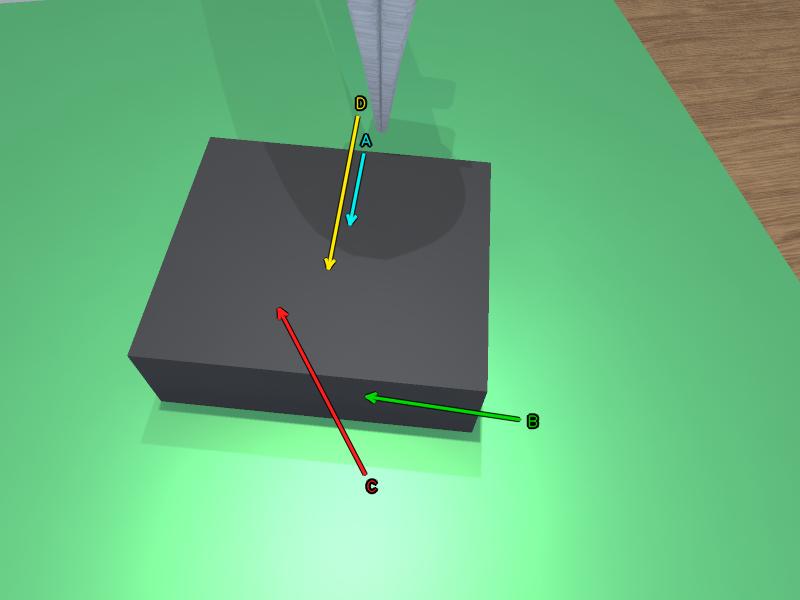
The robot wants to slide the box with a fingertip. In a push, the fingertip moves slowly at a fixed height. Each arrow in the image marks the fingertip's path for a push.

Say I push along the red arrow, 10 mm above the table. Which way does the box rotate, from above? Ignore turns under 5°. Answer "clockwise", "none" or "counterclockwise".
clockwise
